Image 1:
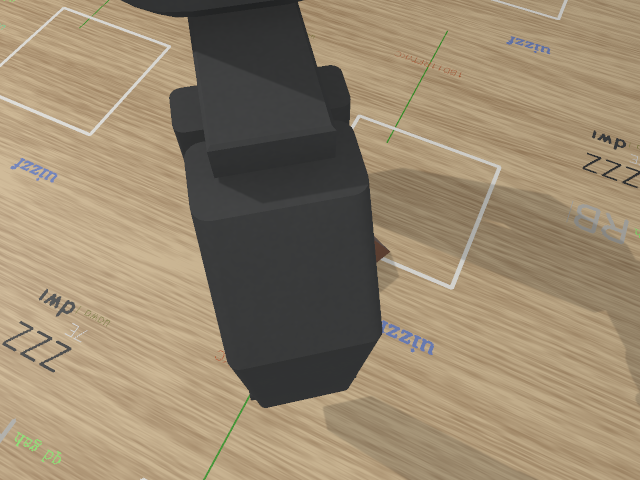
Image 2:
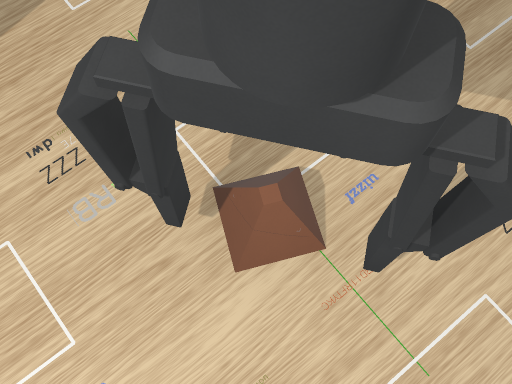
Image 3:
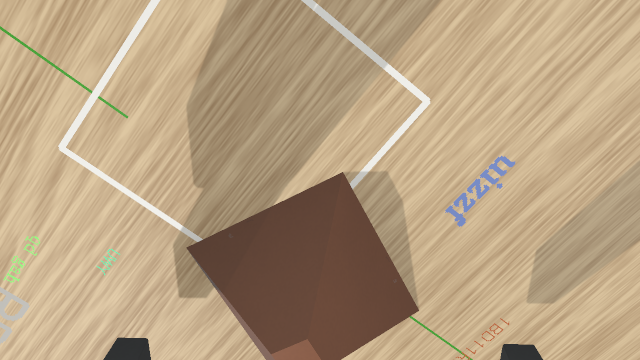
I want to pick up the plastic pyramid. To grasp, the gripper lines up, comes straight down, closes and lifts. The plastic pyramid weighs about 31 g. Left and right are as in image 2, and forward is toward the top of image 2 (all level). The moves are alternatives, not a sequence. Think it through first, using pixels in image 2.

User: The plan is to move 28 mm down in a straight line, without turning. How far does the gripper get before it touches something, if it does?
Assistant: Path of the gripper's tip: (274, 231) to (272, 247)
Height above the table: 21 mm to -8 mm
After 21 mm, a finger hits the table at (360, 247).
Answer: About 21 mm

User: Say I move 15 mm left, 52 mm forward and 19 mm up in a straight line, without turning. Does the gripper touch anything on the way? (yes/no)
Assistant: Path of the gripper's tip: (274, 231) to (246, 119)
Height above the table: 21 mm to 40 mm
Nothing is in the way.
Answer: no
